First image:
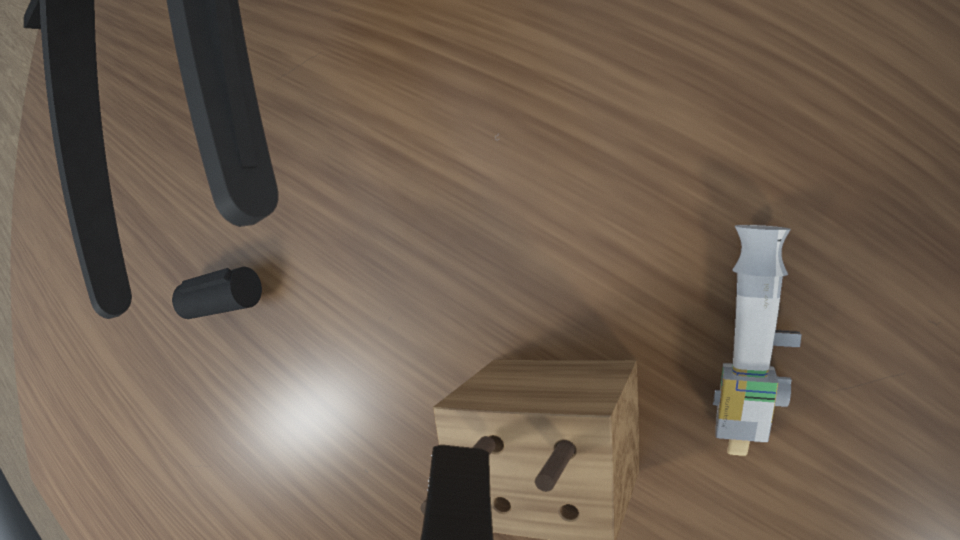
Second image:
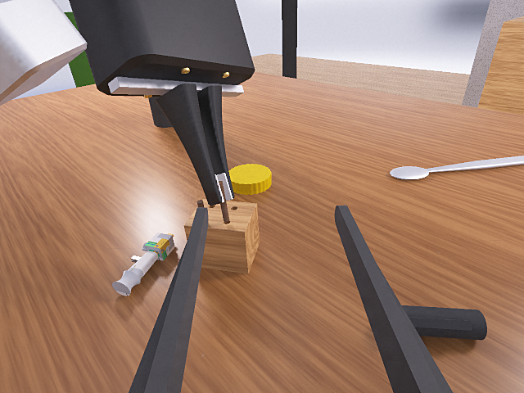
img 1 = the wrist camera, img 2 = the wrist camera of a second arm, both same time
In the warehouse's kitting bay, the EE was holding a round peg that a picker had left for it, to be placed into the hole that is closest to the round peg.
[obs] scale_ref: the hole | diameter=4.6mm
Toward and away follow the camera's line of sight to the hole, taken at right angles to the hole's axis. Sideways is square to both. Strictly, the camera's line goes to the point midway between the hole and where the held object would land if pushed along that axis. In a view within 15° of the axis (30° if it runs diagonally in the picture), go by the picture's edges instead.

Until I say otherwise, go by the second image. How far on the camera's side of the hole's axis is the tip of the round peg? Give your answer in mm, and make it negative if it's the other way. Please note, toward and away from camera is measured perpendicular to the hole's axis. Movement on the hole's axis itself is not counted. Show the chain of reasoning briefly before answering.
The second image: tip at (226, 220), hole at (226, 221)
The first image: tip at (487, 444), hole at (494, 444)
Let g be the gap along the axis, d the offset away from the second image's camera, and s the offset to the right in the second image
s ≈ 0.1 mm
In the second image it looks 1.2 mm out along the axis: 0.82 g + 0.58 d = 1.2
In the first image it looks -1.3 mm across the axis (right is positive): 0.9 d - 0.43 s = -1.3
Solving: g = 2.5 mm, d = -1.4 mm
Answer: 1.4
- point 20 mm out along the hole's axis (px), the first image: (456, 486)
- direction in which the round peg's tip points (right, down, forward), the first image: [0.36, -0.15, 0.92]
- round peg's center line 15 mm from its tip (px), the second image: (223, 201)
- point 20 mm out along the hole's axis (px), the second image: (223, 197)
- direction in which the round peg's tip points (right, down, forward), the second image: [0.10, 0.85, 0.52]
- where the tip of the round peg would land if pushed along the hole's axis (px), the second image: (226, 223)
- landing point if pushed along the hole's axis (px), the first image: (491, 439)
